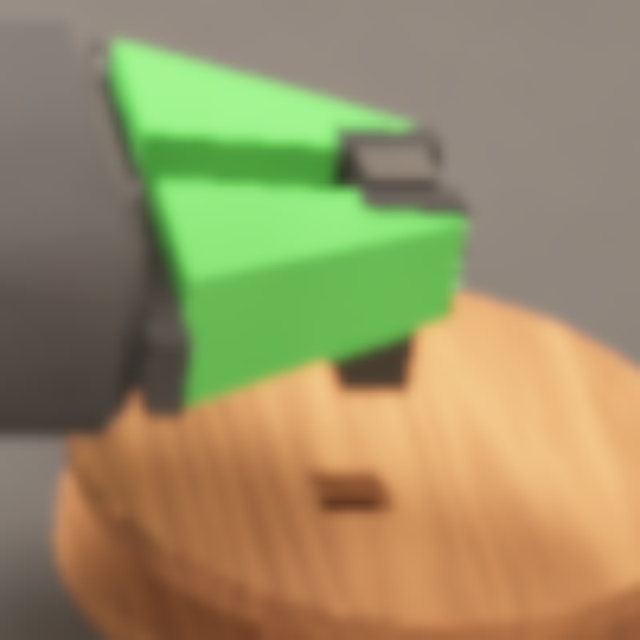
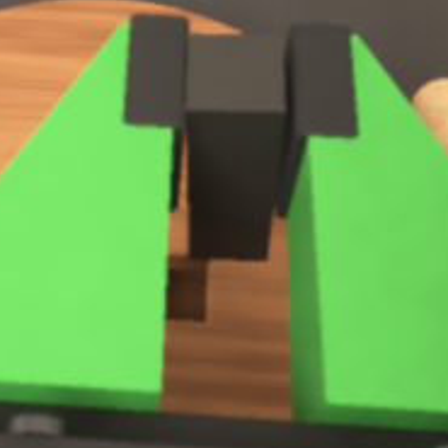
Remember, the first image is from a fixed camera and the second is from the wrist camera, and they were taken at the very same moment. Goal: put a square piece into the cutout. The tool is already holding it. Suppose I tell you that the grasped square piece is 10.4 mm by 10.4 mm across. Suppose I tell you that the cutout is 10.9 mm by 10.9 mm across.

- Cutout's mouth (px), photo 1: [352, 489]
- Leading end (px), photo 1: [367, 376]
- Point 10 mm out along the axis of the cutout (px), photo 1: [360, 433]
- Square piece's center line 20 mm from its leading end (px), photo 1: [384, 253]
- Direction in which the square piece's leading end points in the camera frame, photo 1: [-0.07, 0.84, 0.53]
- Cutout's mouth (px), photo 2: [173, 285]
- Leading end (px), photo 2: [227, 225]
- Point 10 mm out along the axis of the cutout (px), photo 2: [176, 255]
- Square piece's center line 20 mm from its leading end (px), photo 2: [231, 144]
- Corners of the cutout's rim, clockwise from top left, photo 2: [140, 251], [209, 255], [208, 321], [136, 316]
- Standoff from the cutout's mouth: 2.4 cm
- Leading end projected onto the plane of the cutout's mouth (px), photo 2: [214, 300]
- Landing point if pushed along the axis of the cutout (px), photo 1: [346, 512]
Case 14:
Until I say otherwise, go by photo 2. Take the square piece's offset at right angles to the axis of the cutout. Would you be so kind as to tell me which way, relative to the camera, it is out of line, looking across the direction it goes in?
Toward the camera
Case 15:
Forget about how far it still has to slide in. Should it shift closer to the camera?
No
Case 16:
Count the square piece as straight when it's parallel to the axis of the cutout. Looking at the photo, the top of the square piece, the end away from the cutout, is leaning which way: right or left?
left
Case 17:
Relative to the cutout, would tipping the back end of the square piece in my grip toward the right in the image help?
Yes
